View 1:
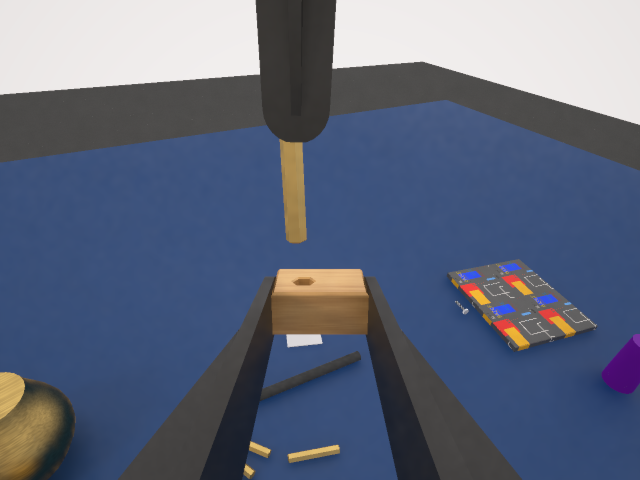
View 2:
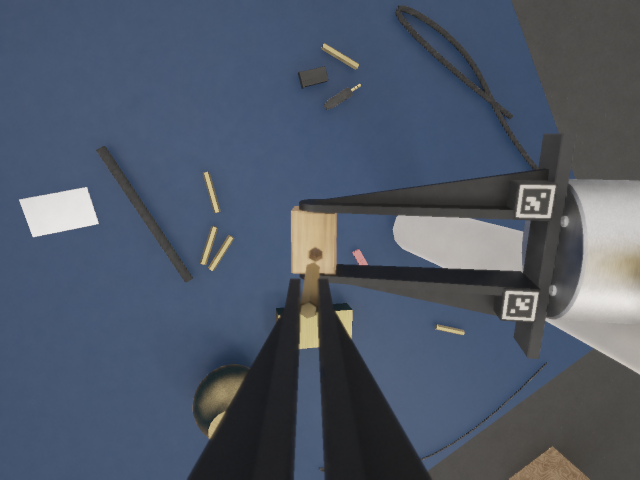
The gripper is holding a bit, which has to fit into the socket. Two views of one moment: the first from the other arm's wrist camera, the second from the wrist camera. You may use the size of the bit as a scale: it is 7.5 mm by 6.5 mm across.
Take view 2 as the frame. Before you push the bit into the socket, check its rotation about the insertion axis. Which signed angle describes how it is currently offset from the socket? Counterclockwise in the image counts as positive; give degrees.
-7°
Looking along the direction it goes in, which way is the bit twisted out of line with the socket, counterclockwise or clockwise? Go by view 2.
It's twisted 7° clockwise out of line.
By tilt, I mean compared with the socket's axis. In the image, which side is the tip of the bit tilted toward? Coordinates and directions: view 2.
Left
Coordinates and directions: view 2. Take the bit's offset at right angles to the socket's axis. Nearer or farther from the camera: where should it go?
nearer
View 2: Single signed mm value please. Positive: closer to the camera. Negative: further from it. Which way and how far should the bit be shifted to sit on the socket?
2.3
